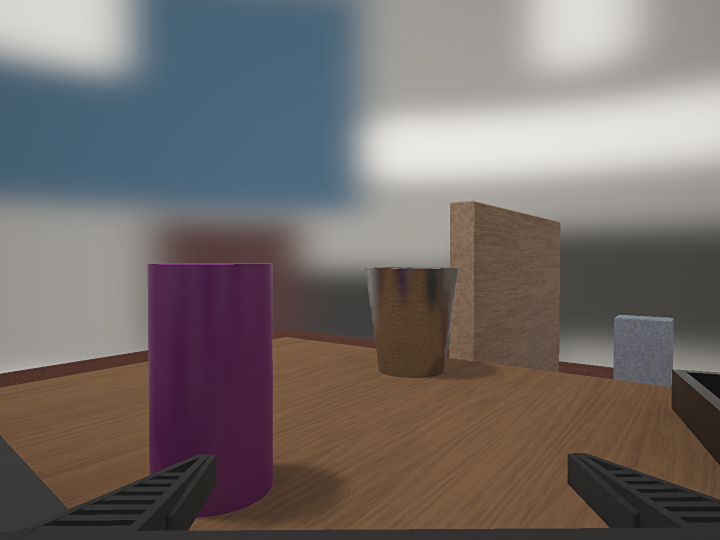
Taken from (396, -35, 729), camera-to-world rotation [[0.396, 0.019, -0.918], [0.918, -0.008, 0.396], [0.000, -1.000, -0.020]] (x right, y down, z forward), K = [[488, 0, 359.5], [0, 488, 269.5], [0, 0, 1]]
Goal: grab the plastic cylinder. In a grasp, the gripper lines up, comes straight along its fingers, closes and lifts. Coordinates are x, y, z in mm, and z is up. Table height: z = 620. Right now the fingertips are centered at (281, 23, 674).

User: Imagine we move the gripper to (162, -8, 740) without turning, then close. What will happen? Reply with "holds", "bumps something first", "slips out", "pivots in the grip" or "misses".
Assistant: misses

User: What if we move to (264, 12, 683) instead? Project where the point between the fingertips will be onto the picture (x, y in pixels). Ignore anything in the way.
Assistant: (331, 418)

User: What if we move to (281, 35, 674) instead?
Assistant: (430, 458)

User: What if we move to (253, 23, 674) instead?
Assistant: (351, 433)

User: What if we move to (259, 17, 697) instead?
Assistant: (338, 366)

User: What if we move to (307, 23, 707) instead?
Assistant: (447, 361)

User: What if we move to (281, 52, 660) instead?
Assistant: (480, 498)

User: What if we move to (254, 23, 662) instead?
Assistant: (352, 470)

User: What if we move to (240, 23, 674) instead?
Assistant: (337, 421)
